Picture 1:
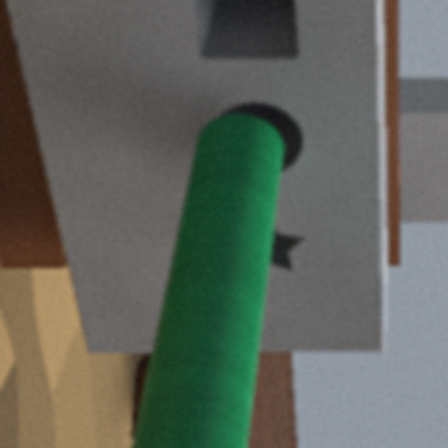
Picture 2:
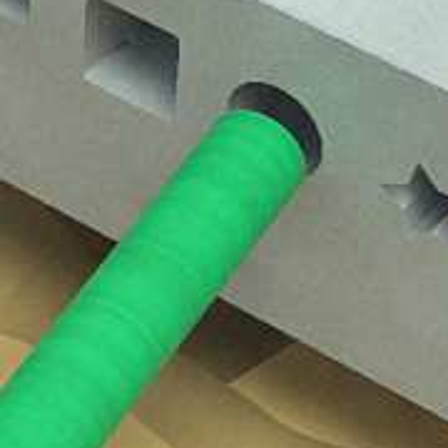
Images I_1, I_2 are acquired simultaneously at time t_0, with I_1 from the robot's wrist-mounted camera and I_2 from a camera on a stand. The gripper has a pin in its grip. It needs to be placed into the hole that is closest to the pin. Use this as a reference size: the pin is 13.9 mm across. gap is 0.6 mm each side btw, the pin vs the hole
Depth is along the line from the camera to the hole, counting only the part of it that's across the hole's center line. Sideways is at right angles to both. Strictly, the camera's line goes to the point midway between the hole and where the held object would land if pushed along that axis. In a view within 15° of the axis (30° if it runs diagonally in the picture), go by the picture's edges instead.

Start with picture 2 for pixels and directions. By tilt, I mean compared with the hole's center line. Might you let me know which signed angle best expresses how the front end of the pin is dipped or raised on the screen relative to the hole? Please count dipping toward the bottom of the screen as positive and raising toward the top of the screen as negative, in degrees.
-6.0°

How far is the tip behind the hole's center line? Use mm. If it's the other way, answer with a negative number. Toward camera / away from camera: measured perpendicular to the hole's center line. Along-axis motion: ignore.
2.4

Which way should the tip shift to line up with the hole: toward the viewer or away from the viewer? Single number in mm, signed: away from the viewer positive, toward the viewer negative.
-2.4

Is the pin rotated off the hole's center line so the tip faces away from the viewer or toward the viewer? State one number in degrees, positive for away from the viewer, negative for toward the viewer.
3.1

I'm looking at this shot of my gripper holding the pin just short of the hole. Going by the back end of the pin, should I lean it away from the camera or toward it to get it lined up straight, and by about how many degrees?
Away from the camera, 3.1°
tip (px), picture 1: (240, 146)
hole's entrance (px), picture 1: (257, 140)
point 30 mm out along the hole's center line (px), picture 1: (233, 266)
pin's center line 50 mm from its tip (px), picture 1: (194, 418)
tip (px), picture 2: (257, 153)
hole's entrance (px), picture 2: (274, 131)
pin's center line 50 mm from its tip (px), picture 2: (67, 397)
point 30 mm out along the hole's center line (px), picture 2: (140, 260)
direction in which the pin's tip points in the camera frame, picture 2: [0.52, -0.65, 0.56]
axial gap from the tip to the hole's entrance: 2.6 mm
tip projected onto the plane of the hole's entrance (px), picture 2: (268, 142)
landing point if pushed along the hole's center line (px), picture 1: (241, 137)

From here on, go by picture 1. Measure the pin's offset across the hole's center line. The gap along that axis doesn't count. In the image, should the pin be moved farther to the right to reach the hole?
Yes

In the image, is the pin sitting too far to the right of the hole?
No
